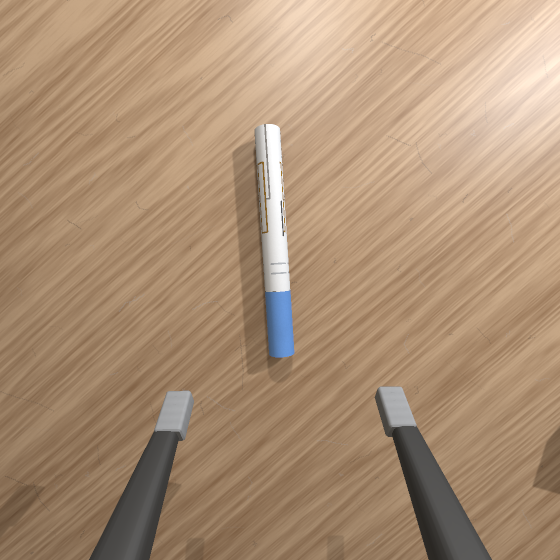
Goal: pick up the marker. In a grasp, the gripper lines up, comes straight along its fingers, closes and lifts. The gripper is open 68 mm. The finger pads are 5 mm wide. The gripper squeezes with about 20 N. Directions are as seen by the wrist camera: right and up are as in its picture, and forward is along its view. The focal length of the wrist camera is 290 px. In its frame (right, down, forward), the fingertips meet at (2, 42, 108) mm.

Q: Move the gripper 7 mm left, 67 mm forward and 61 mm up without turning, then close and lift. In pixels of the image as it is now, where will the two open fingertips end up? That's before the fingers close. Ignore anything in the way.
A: (215, 250) and (327, 247)

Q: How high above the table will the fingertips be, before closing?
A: 16 mm

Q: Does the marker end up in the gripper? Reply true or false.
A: false

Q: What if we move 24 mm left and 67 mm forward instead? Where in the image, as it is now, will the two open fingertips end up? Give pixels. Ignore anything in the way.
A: (186, 351) and (299, 349)

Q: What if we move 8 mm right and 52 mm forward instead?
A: (235, 358) and (359, 355)

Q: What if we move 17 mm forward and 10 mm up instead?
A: (205, 356) and (362, 353)

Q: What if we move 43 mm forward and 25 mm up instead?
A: (217, 315) and (348, 312)
